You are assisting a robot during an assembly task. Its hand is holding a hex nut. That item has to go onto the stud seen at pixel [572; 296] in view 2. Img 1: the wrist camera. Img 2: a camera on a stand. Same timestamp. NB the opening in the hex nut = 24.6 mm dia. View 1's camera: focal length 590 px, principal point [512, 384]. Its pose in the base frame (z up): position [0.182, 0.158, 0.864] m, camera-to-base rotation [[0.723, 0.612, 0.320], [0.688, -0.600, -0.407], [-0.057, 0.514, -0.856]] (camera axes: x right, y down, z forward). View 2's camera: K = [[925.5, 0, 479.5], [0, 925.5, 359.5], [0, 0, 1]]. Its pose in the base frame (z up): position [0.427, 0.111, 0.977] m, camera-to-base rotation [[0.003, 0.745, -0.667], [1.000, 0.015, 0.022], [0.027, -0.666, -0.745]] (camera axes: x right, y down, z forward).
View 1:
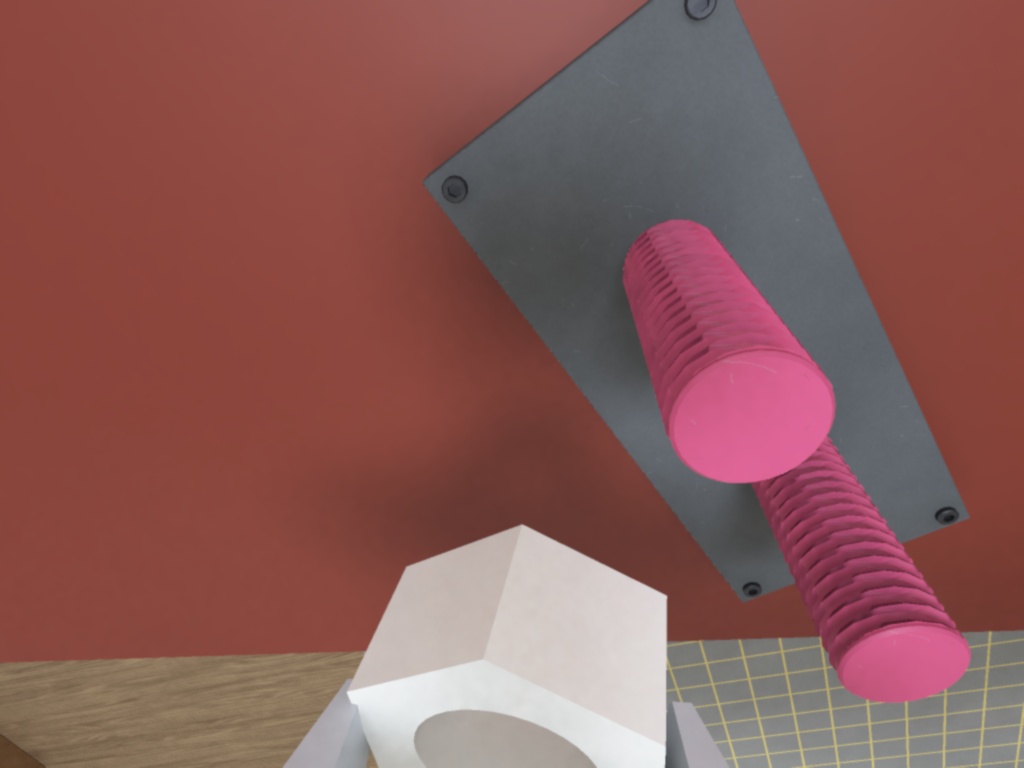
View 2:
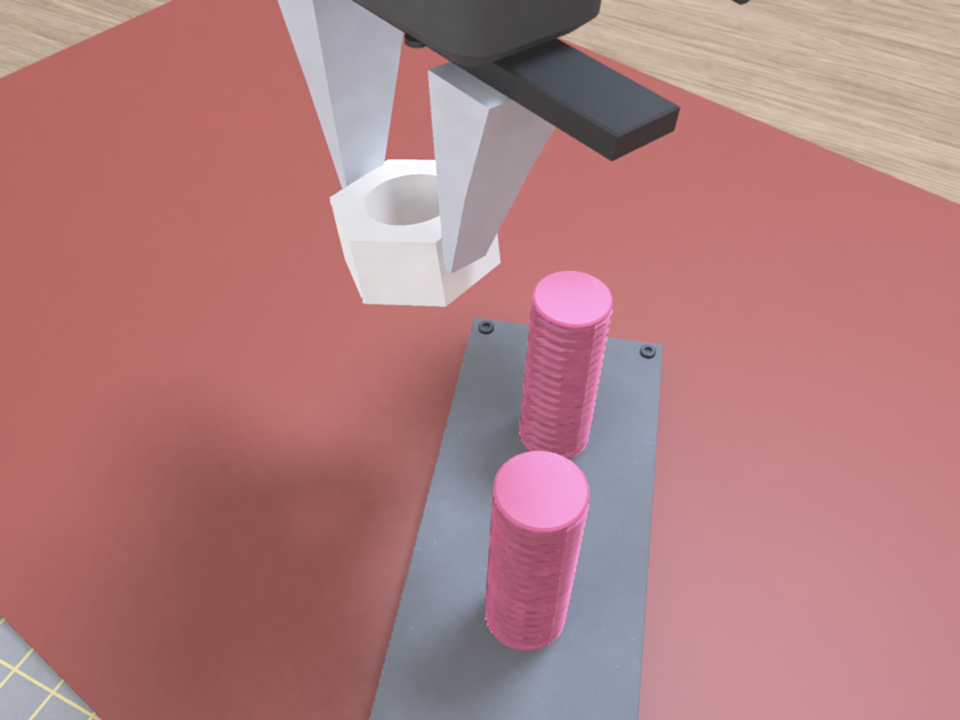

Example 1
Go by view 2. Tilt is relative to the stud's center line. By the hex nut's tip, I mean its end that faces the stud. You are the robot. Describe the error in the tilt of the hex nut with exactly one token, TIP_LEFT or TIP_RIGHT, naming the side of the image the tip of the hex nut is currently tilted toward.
TIP_RIGHT

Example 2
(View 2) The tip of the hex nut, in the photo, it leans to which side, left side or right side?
right

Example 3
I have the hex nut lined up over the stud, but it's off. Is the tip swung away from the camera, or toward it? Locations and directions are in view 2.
Toward the camera.

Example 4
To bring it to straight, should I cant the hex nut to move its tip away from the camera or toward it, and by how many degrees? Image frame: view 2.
Tip away from the camera, 5.6°

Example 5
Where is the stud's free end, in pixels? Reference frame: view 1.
[751, 424]

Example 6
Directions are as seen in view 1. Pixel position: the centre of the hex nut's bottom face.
[536, 627]

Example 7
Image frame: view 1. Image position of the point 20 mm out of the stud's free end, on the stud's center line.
[802, 524]

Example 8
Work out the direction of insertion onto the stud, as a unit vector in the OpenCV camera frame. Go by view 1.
[0.06, -0.51, 0.86]

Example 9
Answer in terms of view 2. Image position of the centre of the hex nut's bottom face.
[421, 261]

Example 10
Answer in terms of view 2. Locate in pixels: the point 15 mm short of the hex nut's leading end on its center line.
[413, 216]

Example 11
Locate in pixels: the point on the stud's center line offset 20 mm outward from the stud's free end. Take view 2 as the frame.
[580, 243]

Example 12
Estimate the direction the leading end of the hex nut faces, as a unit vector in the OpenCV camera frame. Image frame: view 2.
[0.10, 0.74, 0.67]

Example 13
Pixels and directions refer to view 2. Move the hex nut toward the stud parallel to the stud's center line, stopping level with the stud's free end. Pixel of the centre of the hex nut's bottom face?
[422, 293]

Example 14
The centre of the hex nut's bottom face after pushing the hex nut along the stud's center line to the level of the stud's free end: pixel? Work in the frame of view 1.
[537, 566]

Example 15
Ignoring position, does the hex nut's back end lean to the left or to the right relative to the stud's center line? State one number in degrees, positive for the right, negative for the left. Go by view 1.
-9.6

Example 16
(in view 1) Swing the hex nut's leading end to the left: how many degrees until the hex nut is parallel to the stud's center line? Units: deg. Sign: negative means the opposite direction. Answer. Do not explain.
9.6
